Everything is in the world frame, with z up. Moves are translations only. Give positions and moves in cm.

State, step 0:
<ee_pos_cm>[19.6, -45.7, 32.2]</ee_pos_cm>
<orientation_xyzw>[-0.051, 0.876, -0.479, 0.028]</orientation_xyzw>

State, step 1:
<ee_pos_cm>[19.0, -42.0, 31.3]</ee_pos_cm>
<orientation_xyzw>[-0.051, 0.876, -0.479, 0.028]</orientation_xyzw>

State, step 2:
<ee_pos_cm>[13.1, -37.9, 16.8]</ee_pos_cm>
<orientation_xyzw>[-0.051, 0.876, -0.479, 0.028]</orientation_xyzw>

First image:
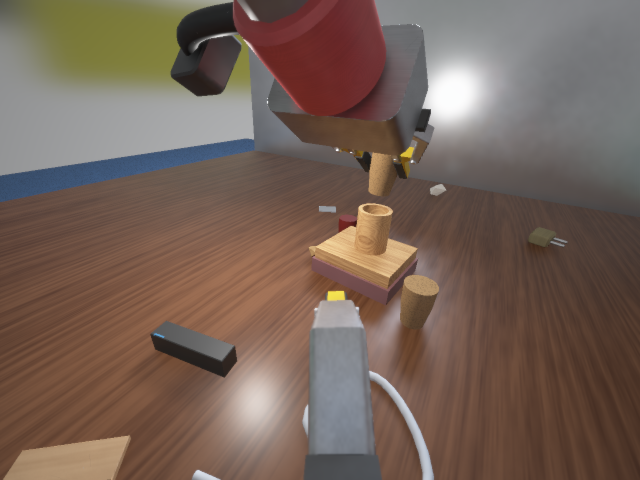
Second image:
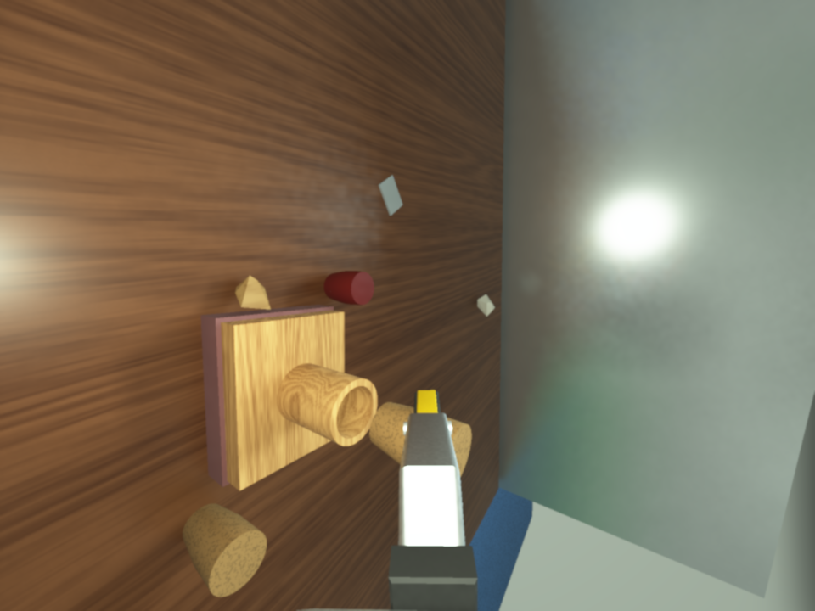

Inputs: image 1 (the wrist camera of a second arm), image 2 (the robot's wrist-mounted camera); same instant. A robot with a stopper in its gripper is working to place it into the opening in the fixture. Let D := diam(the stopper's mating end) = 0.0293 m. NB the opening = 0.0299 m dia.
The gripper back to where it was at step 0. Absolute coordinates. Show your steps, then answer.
Now at [13.1, -37.9, 16.8]
Move by [6.5, -7.8, 15.4]
x: 13.1 + 6.5 = 19.6
y: -37.9 - 7.8 = -45.7
z: 16.8 + 15.4 = 32.2
=> [19.6, -45.7, 32.2]

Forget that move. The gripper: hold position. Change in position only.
[0.0, 0.0, 0.0]
